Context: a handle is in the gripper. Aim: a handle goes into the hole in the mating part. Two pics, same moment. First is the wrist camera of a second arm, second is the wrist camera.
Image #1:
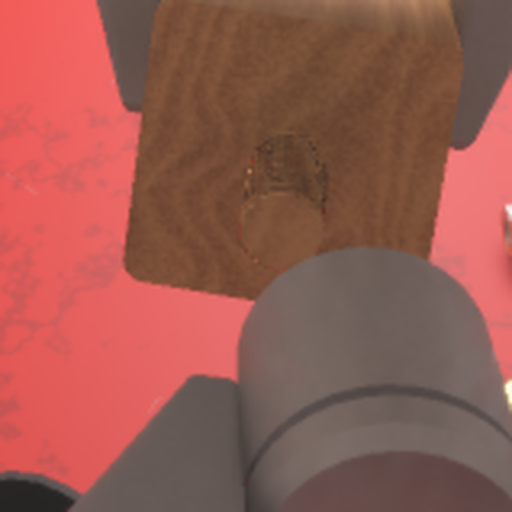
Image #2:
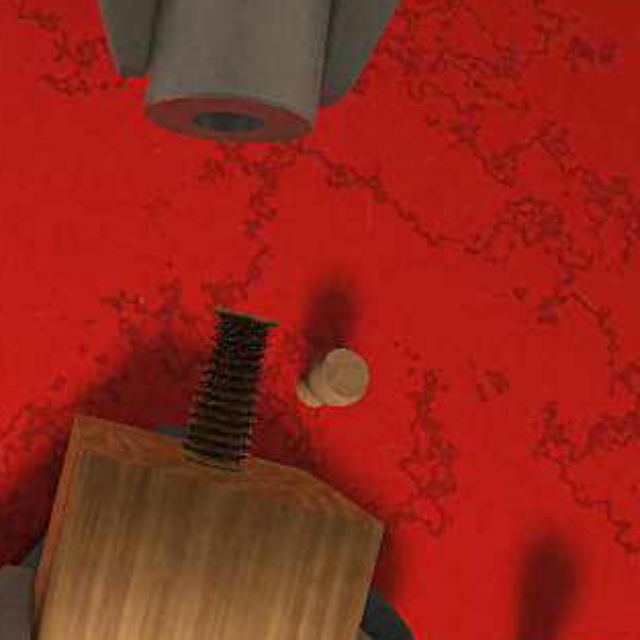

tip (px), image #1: (280, 232)
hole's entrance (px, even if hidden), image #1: (363, 356)
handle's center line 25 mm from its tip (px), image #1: (291, 140)
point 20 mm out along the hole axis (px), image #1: (343, 233)
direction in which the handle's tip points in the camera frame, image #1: [-0.13, 0.21, -0.97]
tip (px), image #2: (247, 314)
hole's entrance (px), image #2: (227, 122)
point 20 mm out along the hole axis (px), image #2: (205, 291)
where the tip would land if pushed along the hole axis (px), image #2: (270, 131)
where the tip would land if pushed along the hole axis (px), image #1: (292, 365)
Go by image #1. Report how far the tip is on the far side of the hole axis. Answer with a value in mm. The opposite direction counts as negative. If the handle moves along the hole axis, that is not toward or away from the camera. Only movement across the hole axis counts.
0
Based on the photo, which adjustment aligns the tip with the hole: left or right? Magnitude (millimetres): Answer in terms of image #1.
6 mm right
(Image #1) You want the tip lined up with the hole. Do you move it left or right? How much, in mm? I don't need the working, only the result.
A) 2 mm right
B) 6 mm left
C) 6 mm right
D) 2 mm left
C
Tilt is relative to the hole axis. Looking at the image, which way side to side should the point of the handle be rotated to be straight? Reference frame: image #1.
Right
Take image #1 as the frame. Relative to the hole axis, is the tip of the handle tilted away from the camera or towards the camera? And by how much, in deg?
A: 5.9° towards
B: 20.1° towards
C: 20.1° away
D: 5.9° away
A
